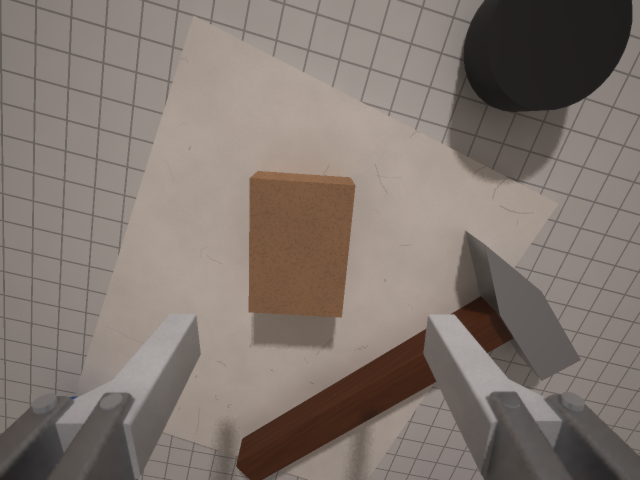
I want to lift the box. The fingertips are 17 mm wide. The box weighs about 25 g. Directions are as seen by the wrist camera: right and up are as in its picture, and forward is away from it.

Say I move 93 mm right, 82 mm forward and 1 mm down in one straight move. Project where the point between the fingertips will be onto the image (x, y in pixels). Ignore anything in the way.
(472, 299)

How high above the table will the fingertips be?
15 mm

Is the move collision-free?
No

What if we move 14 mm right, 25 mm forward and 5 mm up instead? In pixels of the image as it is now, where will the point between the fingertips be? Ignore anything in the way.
(347, 308)

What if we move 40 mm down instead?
(312, 448)
